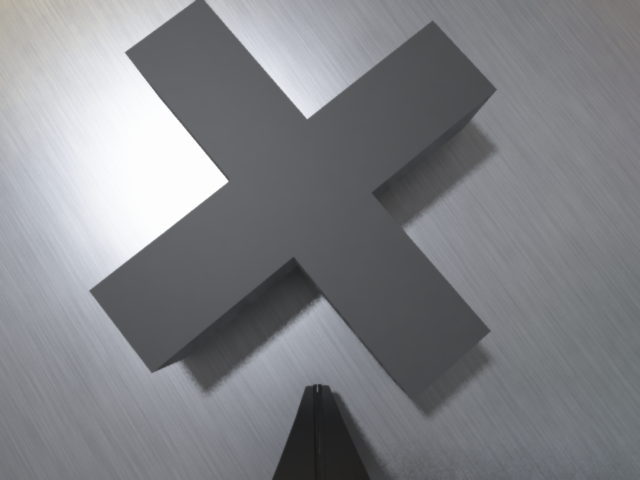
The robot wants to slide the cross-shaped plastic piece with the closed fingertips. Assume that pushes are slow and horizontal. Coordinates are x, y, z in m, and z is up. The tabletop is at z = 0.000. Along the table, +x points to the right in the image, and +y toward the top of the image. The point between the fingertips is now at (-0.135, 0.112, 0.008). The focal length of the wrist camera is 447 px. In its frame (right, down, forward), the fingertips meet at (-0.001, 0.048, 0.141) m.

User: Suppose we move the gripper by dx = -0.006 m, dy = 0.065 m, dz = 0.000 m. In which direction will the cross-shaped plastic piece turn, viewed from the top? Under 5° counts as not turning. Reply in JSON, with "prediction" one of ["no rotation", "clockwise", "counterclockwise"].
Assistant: {"prediction": "no rotation"}
